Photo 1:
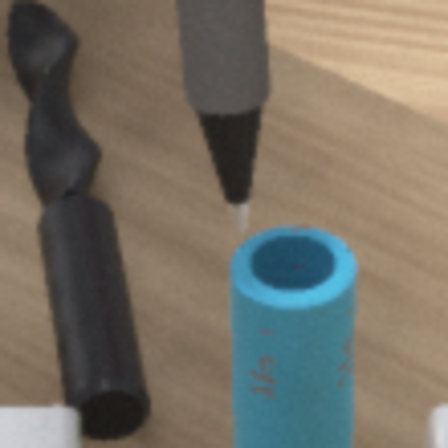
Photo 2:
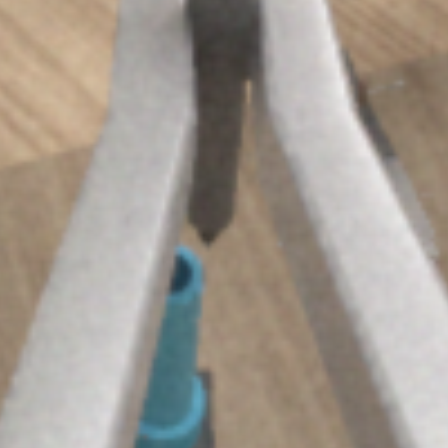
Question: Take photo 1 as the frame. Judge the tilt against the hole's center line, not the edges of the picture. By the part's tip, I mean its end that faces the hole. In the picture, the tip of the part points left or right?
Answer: right

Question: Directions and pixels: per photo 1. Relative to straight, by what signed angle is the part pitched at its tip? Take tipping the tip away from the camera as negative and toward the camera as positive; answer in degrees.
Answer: +8.1°

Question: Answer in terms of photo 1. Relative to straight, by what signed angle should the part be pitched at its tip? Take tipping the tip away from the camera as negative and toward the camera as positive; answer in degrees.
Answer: -8.1°

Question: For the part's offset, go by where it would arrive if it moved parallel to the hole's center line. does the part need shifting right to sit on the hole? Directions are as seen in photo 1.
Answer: yes

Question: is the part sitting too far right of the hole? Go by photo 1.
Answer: no

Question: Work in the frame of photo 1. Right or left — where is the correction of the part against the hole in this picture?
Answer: Right

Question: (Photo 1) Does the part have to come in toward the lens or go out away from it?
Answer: out

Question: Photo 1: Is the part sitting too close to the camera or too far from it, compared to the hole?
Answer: Too close

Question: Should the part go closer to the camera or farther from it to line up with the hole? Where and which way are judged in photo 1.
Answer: Farther
